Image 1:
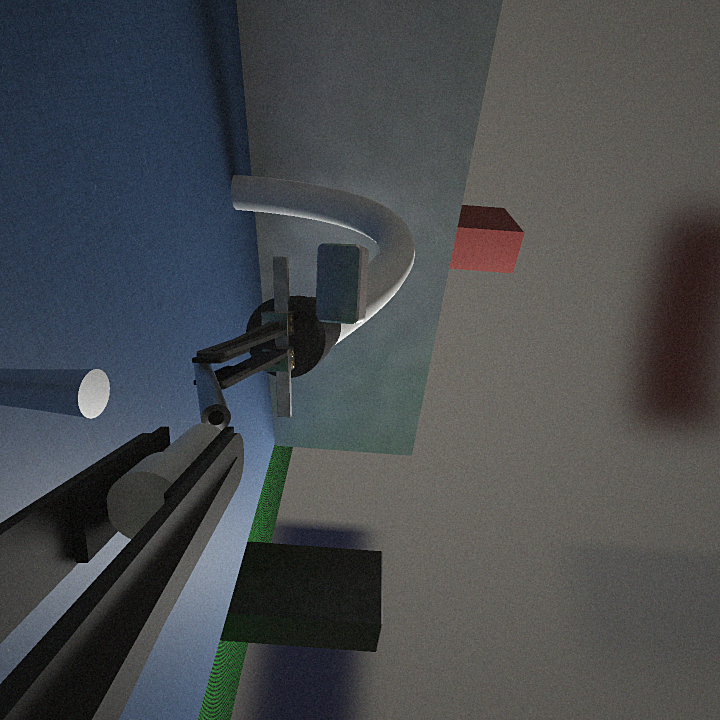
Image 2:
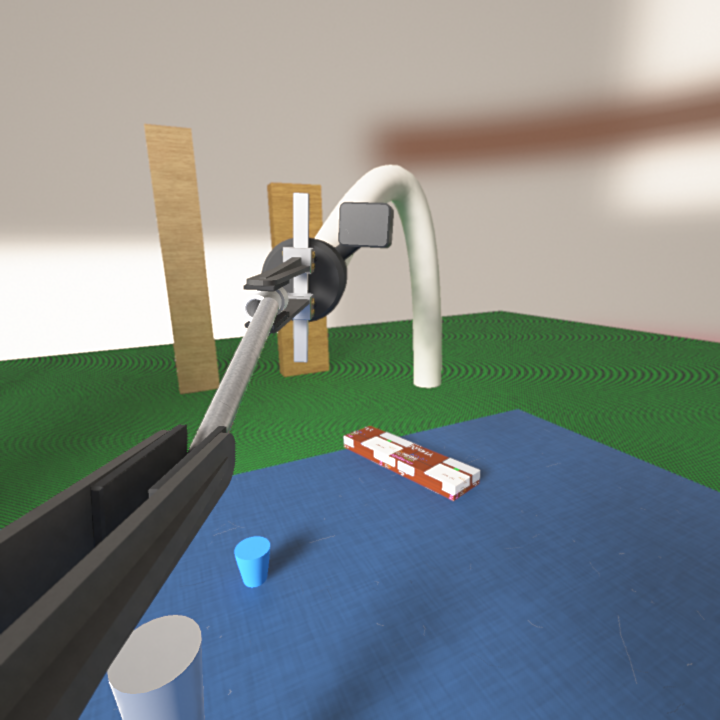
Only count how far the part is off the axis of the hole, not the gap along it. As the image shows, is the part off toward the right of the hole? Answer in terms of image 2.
Yes
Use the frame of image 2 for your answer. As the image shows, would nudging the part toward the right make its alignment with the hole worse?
Yes
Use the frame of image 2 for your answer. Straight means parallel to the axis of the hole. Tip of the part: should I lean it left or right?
Left.
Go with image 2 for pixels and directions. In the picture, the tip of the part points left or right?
right
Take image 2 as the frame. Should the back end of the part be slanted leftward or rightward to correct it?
It should be slanted rightward.
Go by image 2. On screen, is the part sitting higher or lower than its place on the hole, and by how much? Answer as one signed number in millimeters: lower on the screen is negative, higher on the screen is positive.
+2.1 mm
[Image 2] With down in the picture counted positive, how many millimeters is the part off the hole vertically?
-2.1 mm
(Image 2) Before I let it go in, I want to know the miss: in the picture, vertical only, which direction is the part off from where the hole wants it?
Up
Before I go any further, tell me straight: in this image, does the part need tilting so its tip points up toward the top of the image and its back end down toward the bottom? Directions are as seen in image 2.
No
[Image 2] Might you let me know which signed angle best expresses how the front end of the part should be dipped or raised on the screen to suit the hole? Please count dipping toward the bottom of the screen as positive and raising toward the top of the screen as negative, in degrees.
+21.5°
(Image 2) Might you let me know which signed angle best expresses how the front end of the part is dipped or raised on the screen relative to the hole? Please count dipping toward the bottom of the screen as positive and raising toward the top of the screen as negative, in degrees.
-21.5°
